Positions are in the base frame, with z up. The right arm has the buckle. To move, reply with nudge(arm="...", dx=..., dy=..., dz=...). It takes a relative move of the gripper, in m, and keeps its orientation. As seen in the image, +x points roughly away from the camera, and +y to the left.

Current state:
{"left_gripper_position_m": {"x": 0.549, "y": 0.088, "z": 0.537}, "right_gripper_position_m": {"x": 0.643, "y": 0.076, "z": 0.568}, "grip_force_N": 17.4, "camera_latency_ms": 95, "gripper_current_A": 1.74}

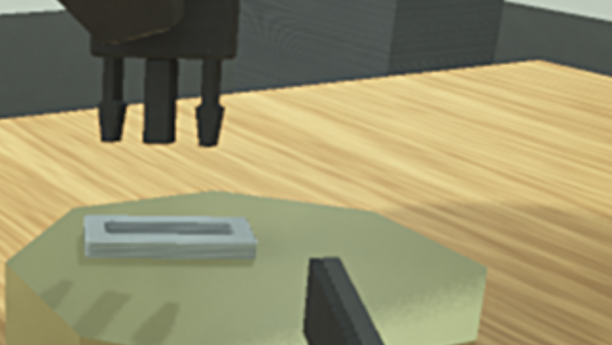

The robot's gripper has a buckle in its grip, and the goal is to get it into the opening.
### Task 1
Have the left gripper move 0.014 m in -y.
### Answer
nudge(arm="left", dx=0.000, dy=-0.014, dz=0.000)
